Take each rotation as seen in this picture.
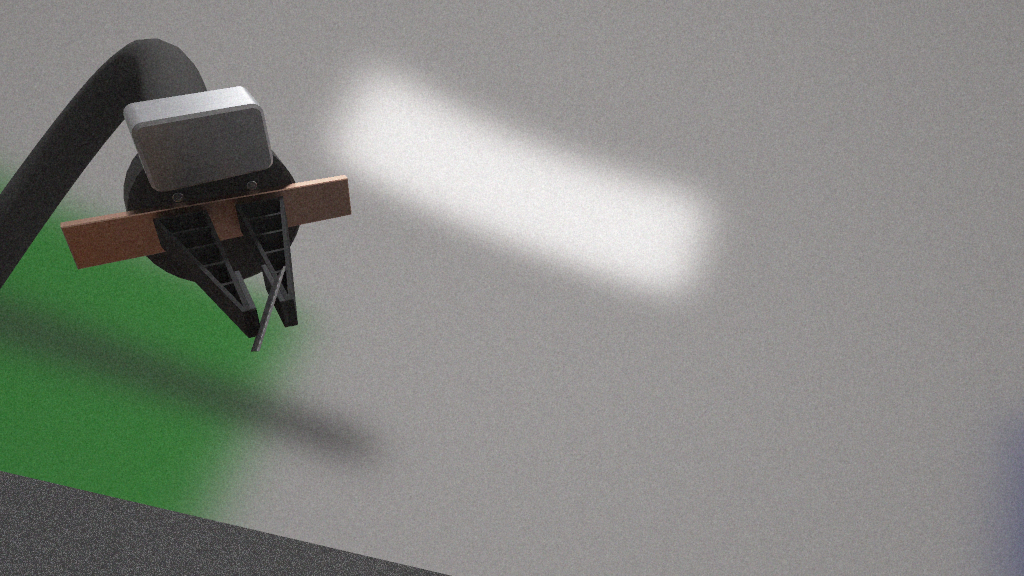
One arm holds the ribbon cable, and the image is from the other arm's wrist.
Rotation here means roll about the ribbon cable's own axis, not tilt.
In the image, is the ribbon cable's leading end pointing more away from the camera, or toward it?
Toward
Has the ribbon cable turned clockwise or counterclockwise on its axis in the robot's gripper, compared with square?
Clockwise
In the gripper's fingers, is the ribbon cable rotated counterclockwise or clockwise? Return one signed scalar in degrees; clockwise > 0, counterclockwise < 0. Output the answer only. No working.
32
